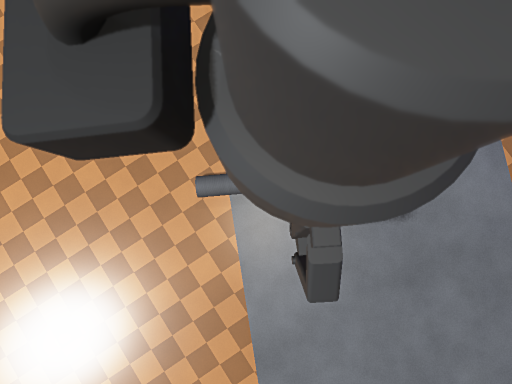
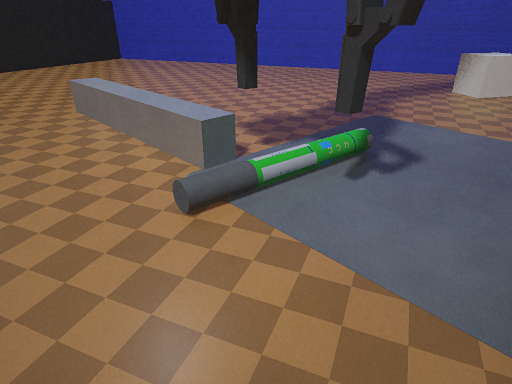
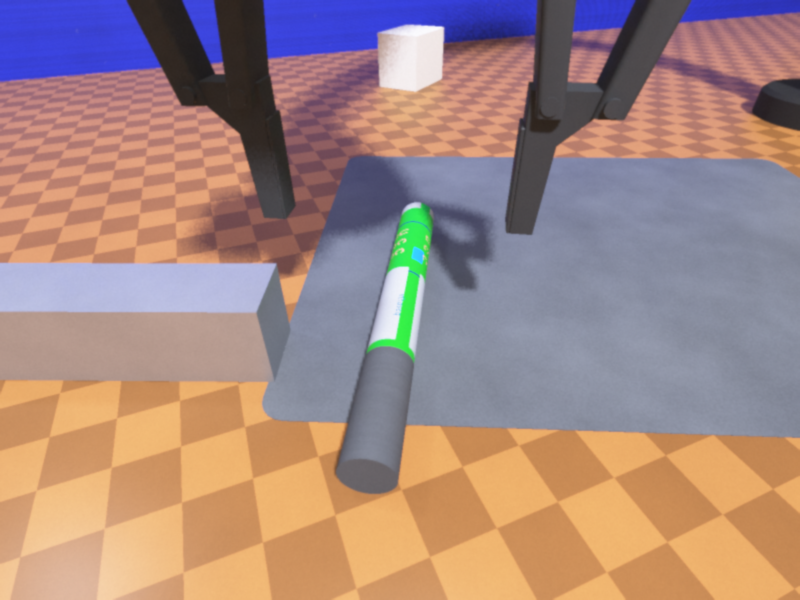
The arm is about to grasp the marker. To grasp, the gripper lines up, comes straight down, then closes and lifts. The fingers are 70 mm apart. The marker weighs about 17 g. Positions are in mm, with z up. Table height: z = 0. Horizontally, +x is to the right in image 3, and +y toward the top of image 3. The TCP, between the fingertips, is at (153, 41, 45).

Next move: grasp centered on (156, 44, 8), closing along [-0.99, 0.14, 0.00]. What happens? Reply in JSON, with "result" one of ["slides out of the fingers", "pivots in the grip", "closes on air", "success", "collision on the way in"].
{"result": "success"}
